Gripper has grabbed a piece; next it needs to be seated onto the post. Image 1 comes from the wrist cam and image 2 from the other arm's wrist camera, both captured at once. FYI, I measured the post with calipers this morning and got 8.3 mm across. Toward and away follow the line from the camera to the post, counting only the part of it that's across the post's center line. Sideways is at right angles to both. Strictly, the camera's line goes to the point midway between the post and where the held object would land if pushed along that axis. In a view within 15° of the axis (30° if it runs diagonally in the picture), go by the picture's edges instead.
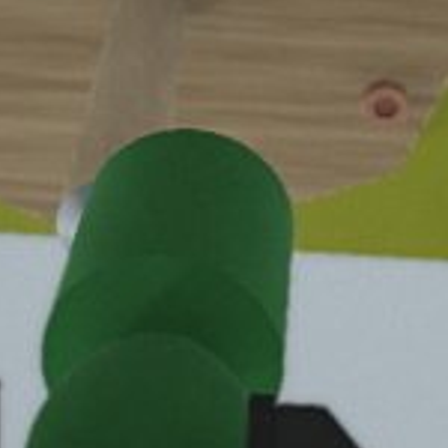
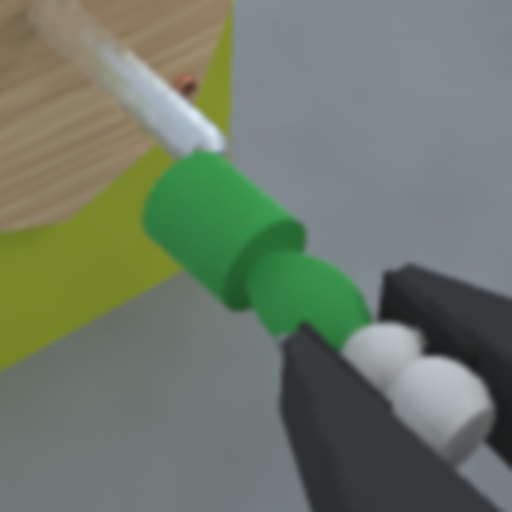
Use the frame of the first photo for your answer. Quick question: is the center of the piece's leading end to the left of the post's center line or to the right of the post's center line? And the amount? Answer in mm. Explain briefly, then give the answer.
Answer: Leading end at (189, 222), post at (104, 237)
Gap along the axis ≈ 0.9 mm
Pushed straight on, it lands at (189, 216)
Its miss has a component of 81.0 px to the right
Scale that way ≈ 12.45 px/mm
Offset = 81.0 / 12.45 = 6.5 mm
=> 6.5 mm right

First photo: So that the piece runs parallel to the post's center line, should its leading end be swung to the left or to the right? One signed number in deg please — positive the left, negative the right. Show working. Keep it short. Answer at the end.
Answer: Leading end at (189, 222)
20 mm back along its center line: (160, 372)
If it were straight, that would be at (173, 372)
The difference has a component of 12.8 px to the left
At about 14.83 px/mm, that's 12.8 / 14.83 = 0.9 mm
Its rear end leans asin(0.9 / 20) = 3° that way, so its leading end points to the right
=> 3

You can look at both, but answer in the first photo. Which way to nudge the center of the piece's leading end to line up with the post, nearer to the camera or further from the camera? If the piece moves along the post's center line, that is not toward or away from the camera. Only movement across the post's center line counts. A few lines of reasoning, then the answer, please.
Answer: The first photo: leading end at (189, 222), post at (104, 237)
The second photo: leading end at (183, 194), post at (215, 162)
Let g be the gap along the axis, d the offset away from the first photo's camera, and s the offset to the right in the first photo
s ≈ 6.5 mm
In the first photo it looks -2.4 mm out along the axis: 0.51 g + 0.86 d - 0.04 s = -2.4
In the second photo it looks -0.2 mm out along the axis: 0.82 g - 0.45 d - 0.35 s = -0.2
Solving: g = 0.9 mm, d = -3.0 mm
=> Further
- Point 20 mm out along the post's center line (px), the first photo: (73, 388)
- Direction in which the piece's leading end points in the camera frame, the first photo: [0.05, -0.29, 0.96]
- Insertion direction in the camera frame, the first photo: [0.00, -0.29, 0.96]
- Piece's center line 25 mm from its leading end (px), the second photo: (291, 289)
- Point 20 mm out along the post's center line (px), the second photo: (297, 238)
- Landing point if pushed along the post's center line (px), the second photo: (180, 191)
